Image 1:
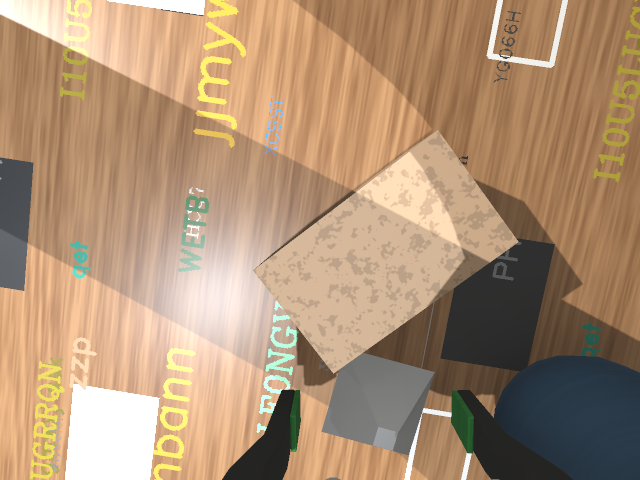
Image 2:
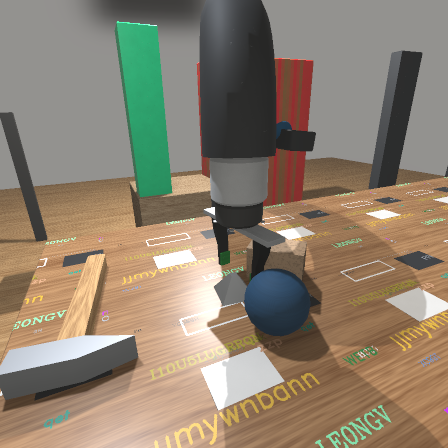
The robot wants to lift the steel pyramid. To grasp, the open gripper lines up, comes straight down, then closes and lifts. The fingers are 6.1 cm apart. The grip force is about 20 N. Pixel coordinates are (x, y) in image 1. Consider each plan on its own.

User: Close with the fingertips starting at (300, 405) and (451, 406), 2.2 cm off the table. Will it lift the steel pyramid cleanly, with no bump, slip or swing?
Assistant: No.

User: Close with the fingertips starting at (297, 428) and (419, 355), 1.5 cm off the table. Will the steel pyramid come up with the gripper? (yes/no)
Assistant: no
